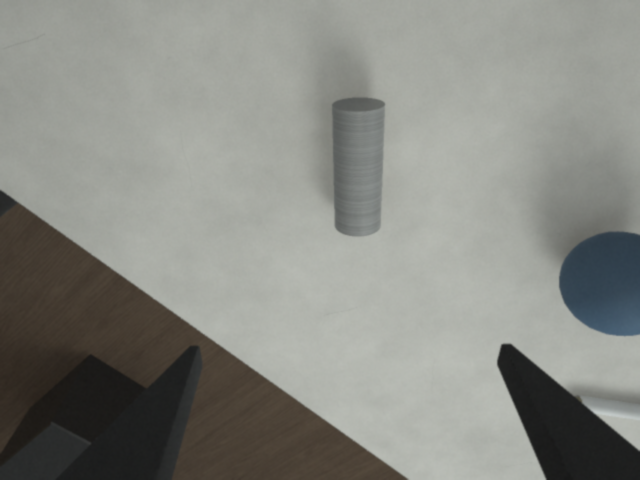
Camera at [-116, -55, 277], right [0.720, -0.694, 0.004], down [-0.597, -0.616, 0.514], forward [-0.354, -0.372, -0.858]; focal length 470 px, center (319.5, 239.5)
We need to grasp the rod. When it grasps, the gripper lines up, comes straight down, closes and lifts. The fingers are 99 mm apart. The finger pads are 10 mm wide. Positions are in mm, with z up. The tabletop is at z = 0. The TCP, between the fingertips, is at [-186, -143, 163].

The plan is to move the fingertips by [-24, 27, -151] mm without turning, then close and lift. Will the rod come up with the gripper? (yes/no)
no

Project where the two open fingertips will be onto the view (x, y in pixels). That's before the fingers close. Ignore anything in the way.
[193, 171] and [357, 170]
